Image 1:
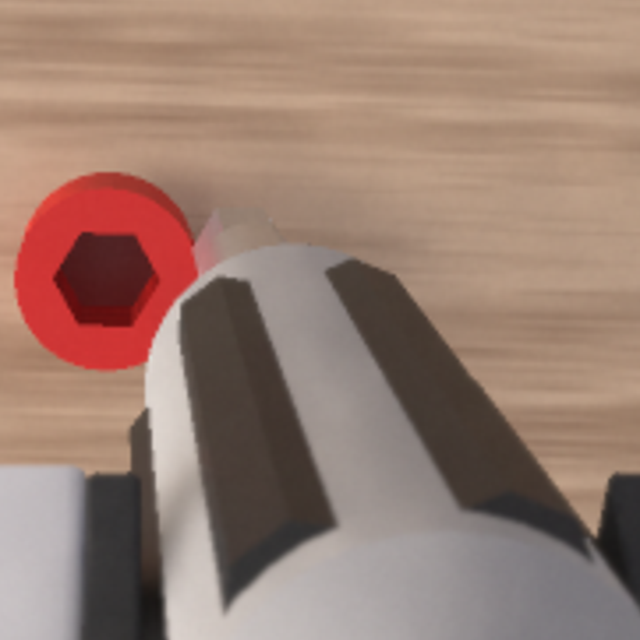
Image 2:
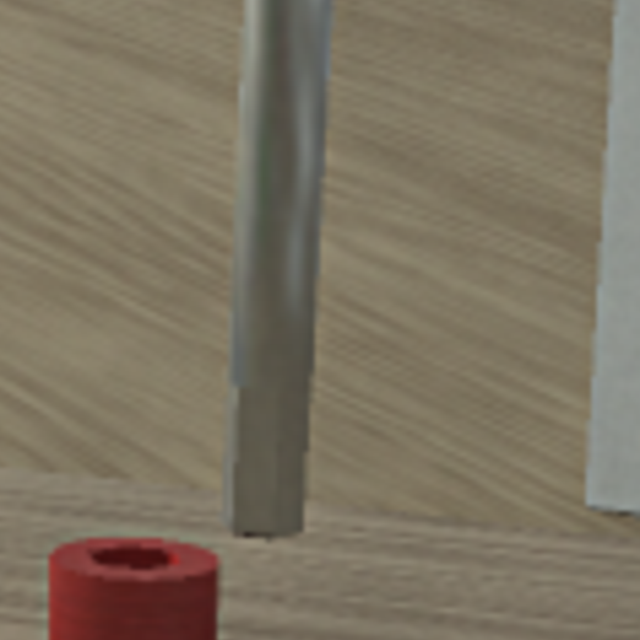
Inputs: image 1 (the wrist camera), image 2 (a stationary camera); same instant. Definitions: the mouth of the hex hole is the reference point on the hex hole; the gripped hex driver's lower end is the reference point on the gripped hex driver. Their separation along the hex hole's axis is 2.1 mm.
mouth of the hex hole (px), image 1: [106, 279]
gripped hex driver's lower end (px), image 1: [239, 247]
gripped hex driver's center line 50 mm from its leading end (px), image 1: [309, 434]
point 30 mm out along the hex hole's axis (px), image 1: [96, 386]
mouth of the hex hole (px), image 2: [134, 557]
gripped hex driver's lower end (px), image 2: [261, 530]
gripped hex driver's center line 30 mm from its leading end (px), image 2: [285, 72]
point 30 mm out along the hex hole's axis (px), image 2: [144, 100]
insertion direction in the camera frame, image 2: [-0.06, 0.92, 0.39]
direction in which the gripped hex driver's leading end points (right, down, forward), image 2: [-0.07, 0.92, 0.38]
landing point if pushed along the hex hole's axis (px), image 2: [260, 562]
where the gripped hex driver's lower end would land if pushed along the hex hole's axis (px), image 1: [238, 242]
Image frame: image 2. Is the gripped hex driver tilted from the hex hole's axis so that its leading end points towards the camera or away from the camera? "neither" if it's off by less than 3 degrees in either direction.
neither
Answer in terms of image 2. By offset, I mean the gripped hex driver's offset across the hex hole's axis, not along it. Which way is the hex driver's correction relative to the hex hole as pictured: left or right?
Left
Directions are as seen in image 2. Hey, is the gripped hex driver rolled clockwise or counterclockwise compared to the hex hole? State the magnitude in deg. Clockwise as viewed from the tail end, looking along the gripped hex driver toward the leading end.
counterclockwise, 2 degrees
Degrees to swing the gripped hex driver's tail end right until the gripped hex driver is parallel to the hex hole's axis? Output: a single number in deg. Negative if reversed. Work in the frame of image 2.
-1
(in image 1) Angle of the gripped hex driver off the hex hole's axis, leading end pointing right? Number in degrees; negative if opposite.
-1
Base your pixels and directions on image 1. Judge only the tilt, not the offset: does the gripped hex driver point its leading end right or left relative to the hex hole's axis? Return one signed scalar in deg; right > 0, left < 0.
-1
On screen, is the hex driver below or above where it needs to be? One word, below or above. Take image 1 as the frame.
above
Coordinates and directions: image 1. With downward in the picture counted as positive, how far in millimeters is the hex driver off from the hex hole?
-2.3 mm
